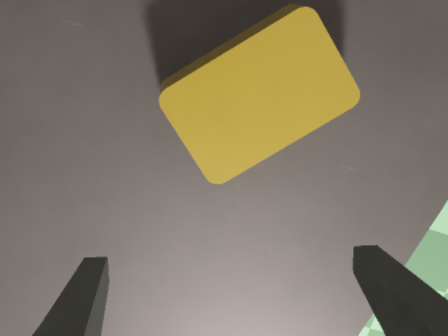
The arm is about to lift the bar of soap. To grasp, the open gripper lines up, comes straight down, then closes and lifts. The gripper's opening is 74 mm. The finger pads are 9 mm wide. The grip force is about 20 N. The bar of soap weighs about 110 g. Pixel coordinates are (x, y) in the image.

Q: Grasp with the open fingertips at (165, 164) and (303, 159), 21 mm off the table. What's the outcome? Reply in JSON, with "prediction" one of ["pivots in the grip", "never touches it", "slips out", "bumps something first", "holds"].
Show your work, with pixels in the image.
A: Way in: clear.
The fingers overlap it by 6 mm from their tips.
They meet a corner or a slope.
That's too steep for friction to hold.
Answer: {"prediction": "slips out"}
